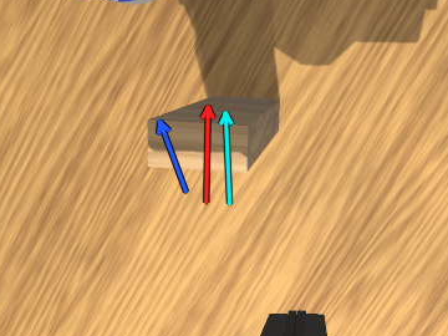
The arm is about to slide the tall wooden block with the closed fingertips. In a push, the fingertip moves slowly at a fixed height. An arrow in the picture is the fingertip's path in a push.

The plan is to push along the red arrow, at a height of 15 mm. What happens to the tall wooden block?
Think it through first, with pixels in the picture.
The push goes from (206, 201) to (208, 107).
In the picture, it goes mostly up.
The center of mass is at (227, 126). Projected to the push's height, it's at (241, 116).
The push's line passes left of the center of mass.
Pushing up, left of the center of mass, turns it clockwise.
Answer: It slides, and turns clockwise by about 45° (seen from above).
